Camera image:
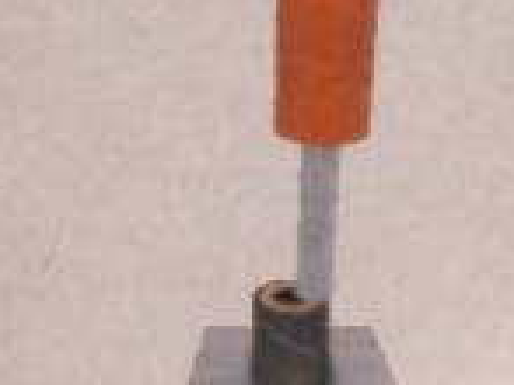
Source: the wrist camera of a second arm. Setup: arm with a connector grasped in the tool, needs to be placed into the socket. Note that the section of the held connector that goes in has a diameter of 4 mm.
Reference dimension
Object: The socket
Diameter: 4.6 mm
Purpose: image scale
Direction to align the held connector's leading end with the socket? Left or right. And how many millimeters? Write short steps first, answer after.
Tip at x=314, y=297, socket at x=291, y=296
Gap along the axis ≈ 0.9 mm
Pushed straight in, it lands at x=314, y=305
Its miss has a component of 22.7 px right
Scale that way ≈ 9.35 px/mm
Offset = 22.7 / 9.35 = 2.4 mm
=> 2.4 mm left
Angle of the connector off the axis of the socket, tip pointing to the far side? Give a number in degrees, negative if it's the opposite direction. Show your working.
If it were straight, the connector would be seen about 64° from end-on
It's seen about 64° from end-on
Its tail end leans 64 - 64 = 0°
=> 0
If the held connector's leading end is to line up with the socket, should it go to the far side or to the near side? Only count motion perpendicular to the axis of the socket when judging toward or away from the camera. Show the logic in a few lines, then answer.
Tip at x=314, y=297, socket at x=291, y=296
Gap along the axis ≈ 0.9 mm
Pushed straight in, it lands at x=314, y=305
Its miss has a component of 8.1 px to the near side
Scale that way ≈ 4.2 px/mm
Offset = 8.1 / 4.2 = 1.9 mm
=> Far side
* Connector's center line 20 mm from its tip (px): x=322, y=109
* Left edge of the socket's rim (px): x=270, y=295
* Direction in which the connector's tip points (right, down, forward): [-0.02, 0.85, 0.53]
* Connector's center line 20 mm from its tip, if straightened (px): x=319, y=110
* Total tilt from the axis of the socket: 1°
